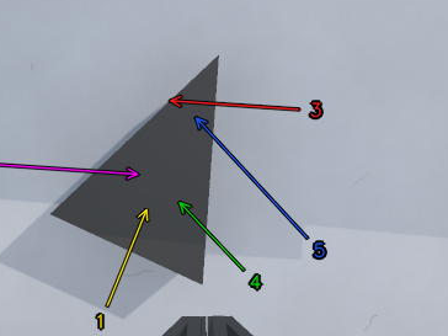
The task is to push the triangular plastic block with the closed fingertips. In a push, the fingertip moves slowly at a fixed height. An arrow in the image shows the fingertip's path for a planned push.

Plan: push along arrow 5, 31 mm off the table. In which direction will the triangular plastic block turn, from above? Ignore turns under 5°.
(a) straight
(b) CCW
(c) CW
b
